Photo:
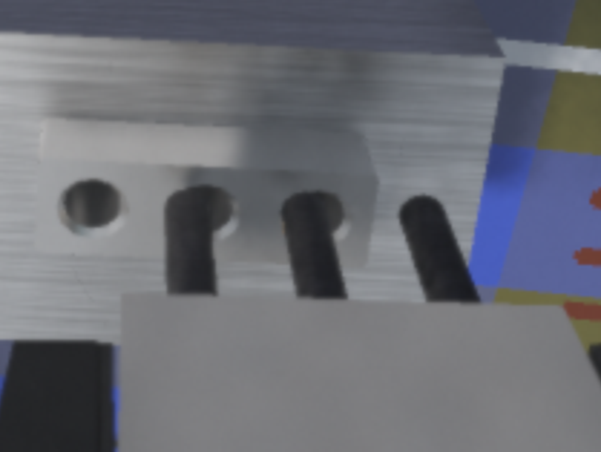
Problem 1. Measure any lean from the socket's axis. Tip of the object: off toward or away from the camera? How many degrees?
Away, 4°
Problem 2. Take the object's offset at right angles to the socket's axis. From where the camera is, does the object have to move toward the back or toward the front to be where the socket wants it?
back
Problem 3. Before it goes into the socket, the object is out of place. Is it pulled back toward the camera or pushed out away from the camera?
Pulled back
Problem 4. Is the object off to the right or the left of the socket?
It's off to the right.
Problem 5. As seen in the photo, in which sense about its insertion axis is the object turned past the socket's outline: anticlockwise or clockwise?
anticlockwise
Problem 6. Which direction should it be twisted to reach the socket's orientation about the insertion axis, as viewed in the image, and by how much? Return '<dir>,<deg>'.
clockwise,3
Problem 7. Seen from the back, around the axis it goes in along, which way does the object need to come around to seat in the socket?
Clockwise
